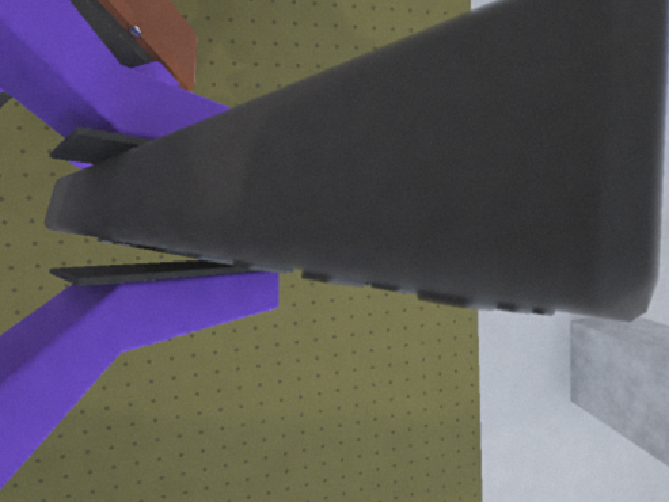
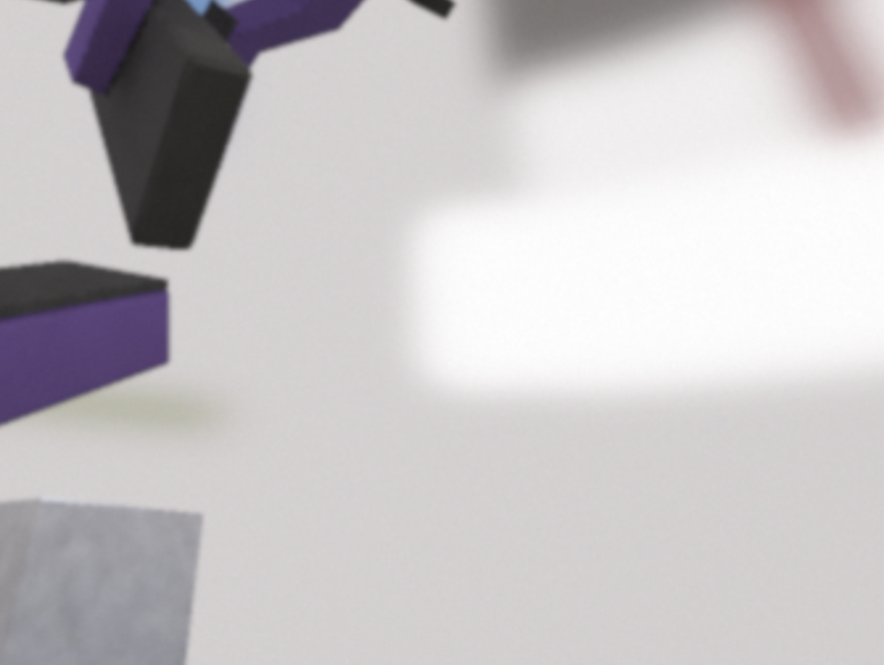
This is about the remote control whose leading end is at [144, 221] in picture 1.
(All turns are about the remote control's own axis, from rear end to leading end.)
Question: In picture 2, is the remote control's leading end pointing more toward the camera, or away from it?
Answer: Toward
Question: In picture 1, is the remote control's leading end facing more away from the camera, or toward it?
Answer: Away
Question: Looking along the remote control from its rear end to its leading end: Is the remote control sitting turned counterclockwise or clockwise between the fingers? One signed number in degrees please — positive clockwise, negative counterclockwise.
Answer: 11.4
